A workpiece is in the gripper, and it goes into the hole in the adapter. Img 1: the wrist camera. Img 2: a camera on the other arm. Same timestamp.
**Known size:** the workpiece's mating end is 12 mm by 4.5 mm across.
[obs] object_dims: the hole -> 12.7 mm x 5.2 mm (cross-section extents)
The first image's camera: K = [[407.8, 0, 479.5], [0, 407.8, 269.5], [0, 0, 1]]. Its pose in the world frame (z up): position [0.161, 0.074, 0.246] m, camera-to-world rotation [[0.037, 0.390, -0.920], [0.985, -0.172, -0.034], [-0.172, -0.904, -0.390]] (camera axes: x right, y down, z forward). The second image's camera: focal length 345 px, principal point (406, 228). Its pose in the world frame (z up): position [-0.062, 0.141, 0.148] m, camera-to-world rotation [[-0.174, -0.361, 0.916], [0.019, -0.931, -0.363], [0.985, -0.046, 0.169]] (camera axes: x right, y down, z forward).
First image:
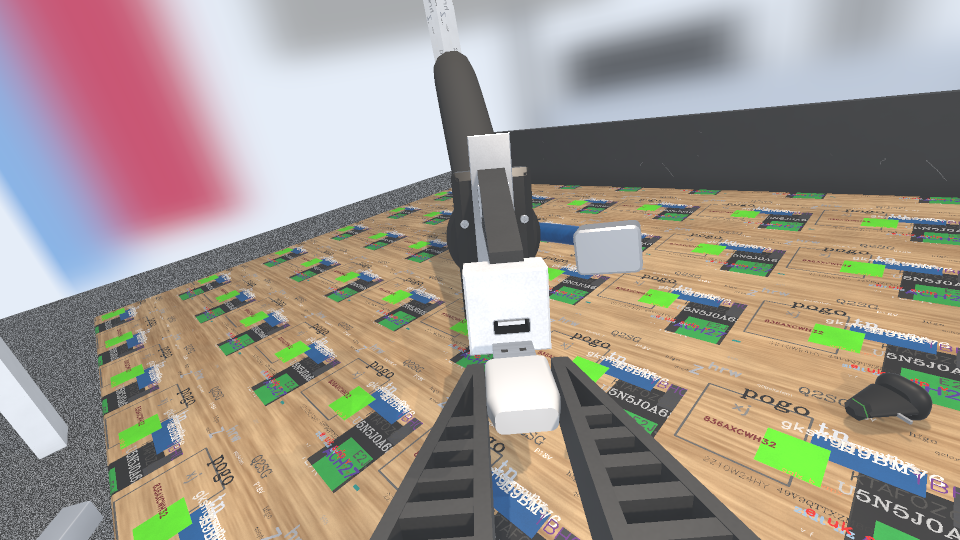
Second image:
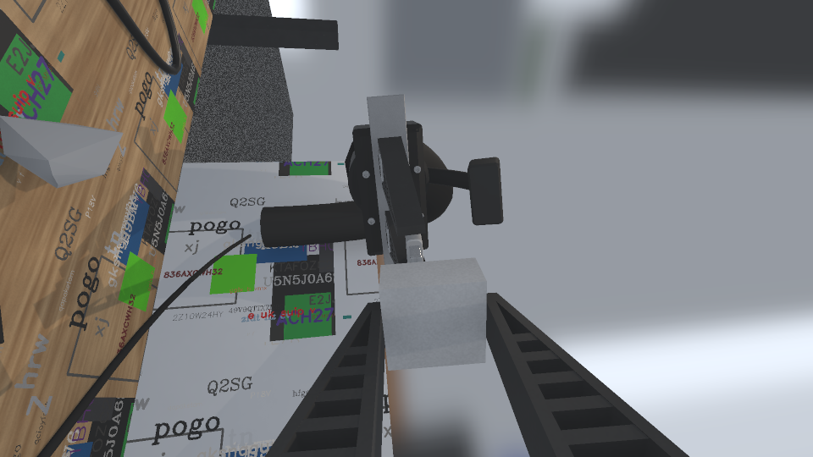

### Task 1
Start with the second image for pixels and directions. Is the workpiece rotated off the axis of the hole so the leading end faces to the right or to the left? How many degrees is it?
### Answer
0 deg
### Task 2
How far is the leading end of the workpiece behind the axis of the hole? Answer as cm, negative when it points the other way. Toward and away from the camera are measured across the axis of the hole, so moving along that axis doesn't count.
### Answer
+0.2
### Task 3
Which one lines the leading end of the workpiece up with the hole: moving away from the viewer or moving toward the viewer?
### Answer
toward
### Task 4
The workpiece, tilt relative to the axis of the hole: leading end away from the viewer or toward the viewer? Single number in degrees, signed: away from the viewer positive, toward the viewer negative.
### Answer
0
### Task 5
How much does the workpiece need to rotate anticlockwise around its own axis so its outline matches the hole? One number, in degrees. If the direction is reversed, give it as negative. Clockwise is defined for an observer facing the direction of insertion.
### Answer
0
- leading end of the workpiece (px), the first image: (512, 348)
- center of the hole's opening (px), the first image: (511, 326)
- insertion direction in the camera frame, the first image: [-0.01, -0.26, 0.97]
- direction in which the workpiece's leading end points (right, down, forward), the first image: [-0.01, -0.26, 0.97]
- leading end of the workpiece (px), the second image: (416, 271)
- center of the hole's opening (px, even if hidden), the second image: (415, 297)
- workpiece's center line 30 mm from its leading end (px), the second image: (413, 241)
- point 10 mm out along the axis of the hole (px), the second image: (413, 282)
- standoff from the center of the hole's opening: 2.1 cm
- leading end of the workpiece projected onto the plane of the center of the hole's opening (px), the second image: (420, 300)
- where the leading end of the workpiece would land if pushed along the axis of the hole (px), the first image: (507, 321)
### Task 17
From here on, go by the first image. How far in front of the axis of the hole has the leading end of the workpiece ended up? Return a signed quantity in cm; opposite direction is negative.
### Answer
+0.2
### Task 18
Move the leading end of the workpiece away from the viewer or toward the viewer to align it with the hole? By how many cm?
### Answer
away, 0.2 cm
